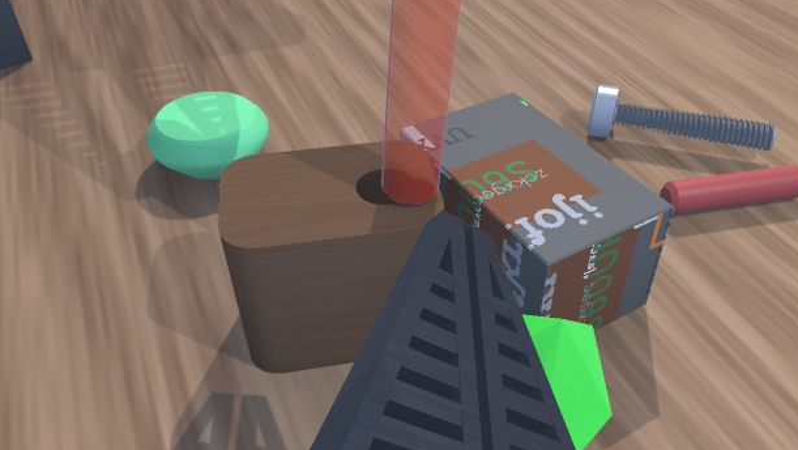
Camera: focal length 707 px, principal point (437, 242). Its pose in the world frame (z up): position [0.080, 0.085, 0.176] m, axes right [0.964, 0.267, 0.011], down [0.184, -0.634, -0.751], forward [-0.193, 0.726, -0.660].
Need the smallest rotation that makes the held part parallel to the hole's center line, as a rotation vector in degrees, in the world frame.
[3, -4, 0]
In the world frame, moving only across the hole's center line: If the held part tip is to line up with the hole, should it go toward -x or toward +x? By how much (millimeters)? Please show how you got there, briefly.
Move to the right ≈ -6.8 mm, along [0.95, 0.33, 0.00]
Move away from the viewer ≈ 2.8 mm, along [-0.33, 0.95, 0.00]
x: -6.8 × 0.95 + 2.8 × -0.33 = -7.4 mm
Answer: -x, 7.4 mm
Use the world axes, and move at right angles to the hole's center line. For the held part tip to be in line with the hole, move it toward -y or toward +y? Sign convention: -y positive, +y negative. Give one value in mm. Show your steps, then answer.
Move to the right ≈ -6.8 mm, along [0.95, 0.33, 0.00]
Move away from the viewer ≈ 2.8 mm, along [-0.33, 0.95, 0.00]
y: -6.8 × 0.33 + 2.8 × 0.95 = 0.4 mm
Answer: -0.4
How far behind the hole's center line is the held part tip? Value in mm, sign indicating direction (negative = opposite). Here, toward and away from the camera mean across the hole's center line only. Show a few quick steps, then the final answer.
Leading end at (409, 189), hole at (386, 186)
Gap along the axis ≈ 0.8 mm
Pushed straight in, it lands at (409, 191)
Its miss has a component of 5.9 px toward the viewer
Scale that way ≈ 2.08 px/mm
Offset = 5.9 / 2.08 = 2.8 mm
Answer: -2.8
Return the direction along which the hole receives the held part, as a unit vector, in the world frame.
[0.00, 0.00, -1.00]
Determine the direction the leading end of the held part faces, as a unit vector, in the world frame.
[-0.07, -0.06, -1.00]
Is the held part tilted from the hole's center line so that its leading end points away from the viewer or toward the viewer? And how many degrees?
toward, 2 deg
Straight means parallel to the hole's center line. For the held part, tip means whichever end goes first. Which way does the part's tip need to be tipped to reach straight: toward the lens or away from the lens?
Away from the lens, by 2°.
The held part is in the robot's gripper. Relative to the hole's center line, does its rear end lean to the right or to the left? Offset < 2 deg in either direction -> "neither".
right
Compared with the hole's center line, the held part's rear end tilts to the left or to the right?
right
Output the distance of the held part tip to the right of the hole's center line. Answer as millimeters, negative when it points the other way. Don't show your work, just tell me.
6.8
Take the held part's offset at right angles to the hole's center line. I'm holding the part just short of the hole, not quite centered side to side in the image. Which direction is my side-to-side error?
Rightward.
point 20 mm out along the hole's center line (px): (383, 127)
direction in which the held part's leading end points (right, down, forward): [-0.10, 0.77, 0.63]
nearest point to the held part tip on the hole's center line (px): (386, 183)
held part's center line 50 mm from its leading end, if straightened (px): (406, 23)
